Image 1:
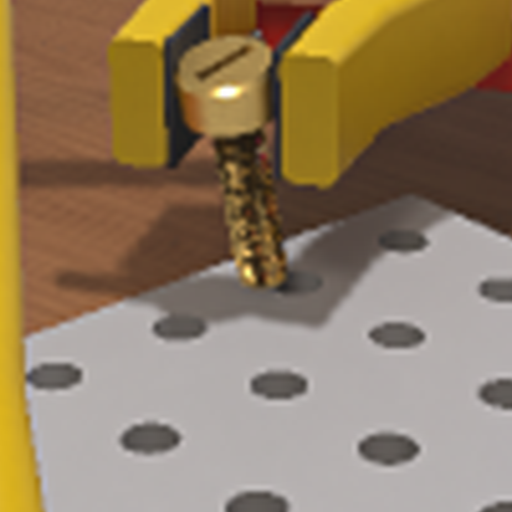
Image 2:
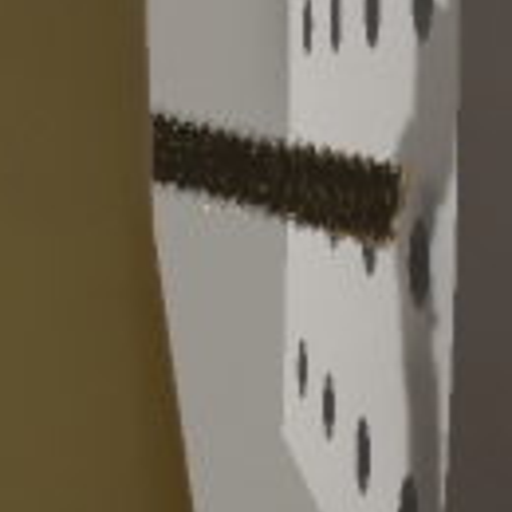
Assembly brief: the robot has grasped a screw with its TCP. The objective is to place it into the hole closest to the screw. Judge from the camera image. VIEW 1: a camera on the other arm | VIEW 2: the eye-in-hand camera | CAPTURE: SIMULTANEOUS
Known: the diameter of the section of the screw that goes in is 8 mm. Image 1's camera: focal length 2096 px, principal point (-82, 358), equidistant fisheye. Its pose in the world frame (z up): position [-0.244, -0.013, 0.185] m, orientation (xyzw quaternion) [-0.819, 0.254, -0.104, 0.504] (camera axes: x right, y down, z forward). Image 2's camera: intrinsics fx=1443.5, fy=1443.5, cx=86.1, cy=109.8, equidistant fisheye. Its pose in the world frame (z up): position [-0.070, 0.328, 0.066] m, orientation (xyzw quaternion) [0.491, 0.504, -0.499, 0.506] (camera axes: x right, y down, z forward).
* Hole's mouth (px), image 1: (296, 282)
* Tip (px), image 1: (263, 274)
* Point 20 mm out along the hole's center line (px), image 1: (295, 163)
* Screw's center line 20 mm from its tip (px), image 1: (244, 169)
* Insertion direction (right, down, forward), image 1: [0.09, 0.88, 0.47]
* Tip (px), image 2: (396, 207)
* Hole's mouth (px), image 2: (418, 264)
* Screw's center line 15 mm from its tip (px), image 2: (223, 164)
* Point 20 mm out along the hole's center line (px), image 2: (185, 265)
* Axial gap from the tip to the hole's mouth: 2.4 mm
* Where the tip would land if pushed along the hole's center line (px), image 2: (424, 207)
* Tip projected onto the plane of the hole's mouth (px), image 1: (263, 288)
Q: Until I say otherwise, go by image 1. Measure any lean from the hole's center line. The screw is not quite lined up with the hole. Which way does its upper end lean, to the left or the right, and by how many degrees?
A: To the left, 7.3°
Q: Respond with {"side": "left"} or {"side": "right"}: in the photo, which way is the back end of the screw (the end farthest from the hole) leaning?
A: {"side": "left"}
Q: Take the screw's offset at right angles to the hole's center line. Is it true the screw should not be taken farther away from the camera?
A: No
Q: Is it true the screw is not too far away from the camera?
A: Yes
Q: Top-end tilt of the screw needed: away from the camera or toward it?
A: The top end needs tilting 12.1° away from the camera.
